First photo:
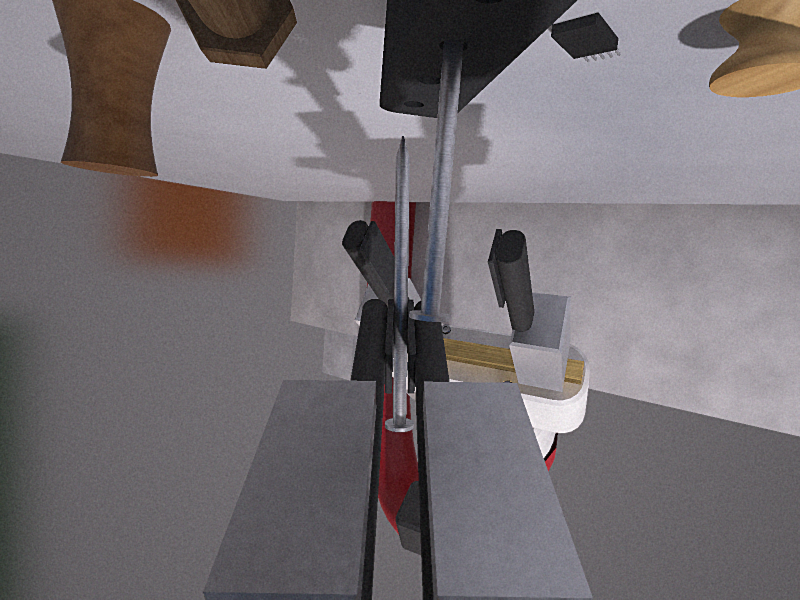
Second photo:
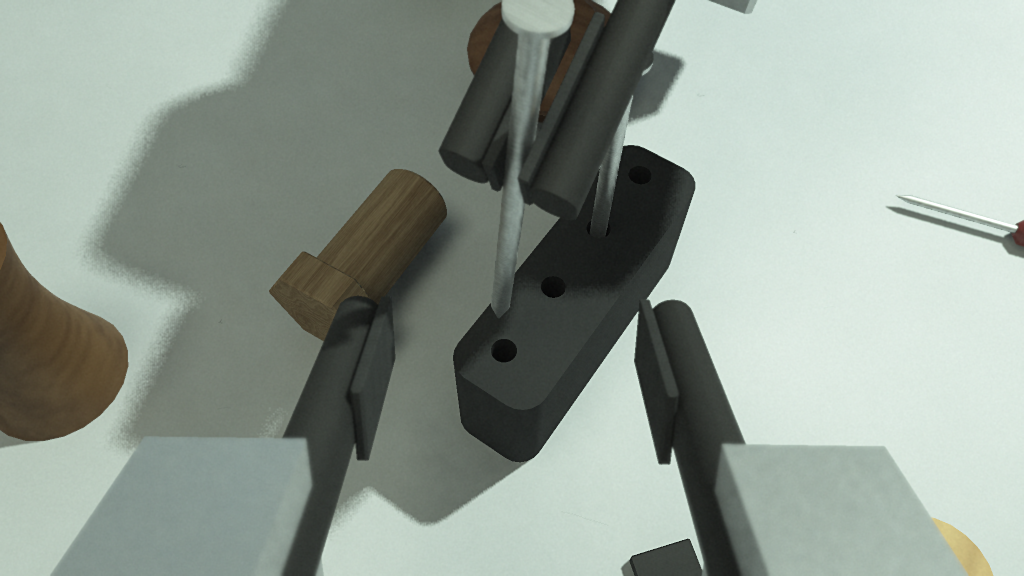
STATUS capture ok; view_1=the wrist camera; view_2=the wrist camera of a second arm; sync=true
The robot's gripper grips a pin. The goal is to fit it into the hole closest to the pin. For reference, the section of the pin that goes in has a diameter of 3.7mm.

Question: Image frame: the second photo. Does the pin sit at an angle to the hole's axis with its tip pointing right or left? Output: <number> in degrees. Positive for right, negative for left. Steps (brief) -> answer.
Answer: Tip at (498, 317)
50 mm back along its center line: (518, 163)
If it were straight, that would be at (497, 154)
The difference has a component of 21.0 px right
At about 6.88 px/mm, that's 21.0 / 6.88 = 3.1 mm
Its rear end leans asin(3.1 / 50) = 4° that way, so its tip points left
=> -4
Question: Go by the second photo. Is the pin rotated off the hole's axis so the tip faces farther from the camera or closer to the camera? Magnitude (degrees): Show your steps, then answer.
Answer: If it were straight, the pin would be seen about 28° from end-on
It's seen about 27° from end-on
Its rear end leans 28 - 27 = 1° closer to the camera, so its tip points farther from the camera
=> 1° farther
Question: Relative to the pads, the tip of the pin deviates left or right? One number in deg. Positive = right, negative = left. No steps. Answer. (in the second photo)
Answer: 0
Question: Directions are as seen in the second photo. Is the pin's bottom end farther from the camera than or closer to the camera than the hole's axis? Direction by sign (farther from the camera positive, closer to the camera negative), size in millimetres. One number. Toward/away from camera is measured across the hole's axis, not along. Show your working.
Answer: The second photo: tip at (498, 317), hole at (503, 350)
The first photo: tip at (402, 136), hole at (413, 104)
Let g be the gap along the axis, d the offset away from the second photo's camera, and s the offset to the right in the second photo
s ≈ -1.0 mm
In the second photo it looks 6.7 mm out along the axis: 0.44 g + 0.9 d + 0.01 s = 6.7
In the first photo it looks 7.9 mm out along the axis: 0.96 g - 0.26 d - 0.12 s = 7.9
Solving: g = 8.9 mm, d = 3.1 mm
=> +3.1
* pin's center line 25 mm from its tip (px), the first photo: (401, 231)
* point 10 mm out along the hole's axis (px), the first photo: (410, 142)
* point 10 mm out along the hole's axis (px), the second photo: (503, 328)
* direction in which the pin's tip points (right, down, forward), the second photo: [-0.07, 0.47, 0.88]
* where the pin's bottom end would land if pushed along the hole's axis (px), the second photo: (499, 337)
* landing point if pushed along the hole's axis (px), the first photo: (405, 101)
